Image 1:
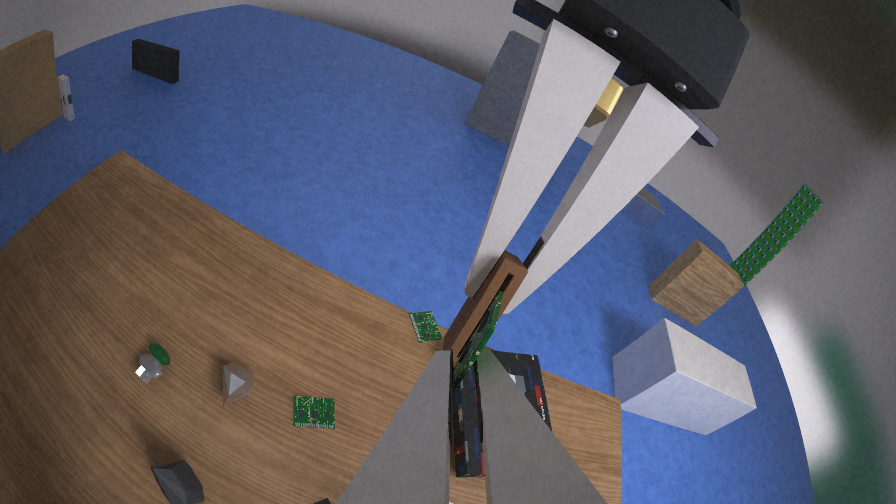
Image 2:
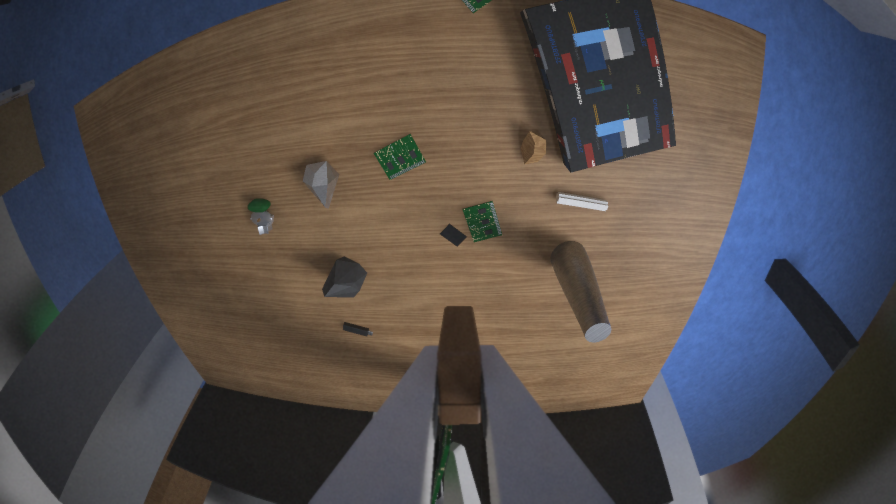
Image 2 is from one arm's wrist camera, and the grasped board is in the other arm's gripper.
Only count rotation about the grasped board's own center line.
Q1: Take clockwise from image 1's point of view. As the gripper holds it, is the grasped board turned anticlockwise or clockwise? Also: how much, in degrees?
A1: Clockwise, 30 deg
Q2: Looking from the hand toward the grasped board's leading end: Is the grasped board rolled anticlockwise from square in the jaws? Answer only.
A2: No
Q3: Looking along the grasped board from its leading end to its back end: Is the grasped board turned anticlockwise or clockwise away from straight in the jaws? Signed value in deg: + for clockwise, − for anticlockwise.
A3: -30
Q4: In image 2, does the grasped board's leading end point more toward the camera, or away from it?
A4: Toward
